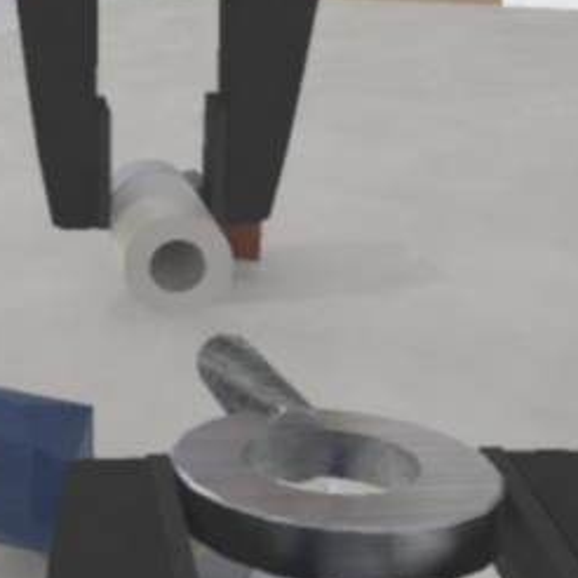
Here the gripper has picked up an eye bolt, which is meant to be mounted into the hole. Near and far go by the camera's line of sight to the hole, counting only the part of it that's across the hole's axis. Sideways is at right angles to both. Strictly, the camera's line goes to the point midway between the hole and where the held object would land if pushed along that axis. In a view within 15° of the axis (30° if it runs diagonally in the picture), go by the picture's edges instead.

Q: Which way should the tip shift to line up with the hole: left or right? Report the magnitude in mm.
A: Left, 0.3 mm

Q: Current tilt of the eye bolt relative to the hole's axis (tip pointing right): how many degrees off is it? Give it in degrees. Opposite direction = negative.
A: -5

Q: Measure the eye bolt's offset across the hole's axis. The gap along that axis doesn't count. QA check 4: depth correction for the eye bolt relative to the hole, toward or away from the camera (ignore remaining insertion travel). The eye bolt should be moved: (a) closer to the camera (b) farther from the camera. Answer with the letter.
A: a

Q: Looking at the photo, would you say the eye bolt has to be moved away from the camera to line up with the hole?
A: No

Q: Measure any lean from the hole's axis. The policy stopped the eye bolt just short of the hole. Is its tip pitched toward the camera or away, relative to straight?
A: Its tip is pitched away from the camera.

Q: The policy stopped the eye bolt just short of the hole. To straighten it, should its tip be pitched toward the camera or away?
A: Its tip should be pitched toward the camera.

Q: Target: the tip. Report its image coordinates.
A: [225, 362]

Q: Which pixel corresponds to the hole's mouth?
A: [177, 266]

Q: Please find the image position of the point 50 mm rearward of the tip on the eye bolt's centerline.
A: [375, 539]

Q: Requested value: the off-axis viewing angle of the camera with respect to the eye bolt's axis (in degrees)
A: 21°

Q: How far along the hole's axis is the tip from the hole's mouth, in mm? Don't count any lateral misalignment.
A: 23.6 mm

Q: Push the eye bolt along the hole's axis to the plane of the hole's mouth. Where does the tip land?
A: [190, 288]

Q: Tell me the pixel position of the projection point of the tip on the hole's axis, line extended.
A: [210, 336]
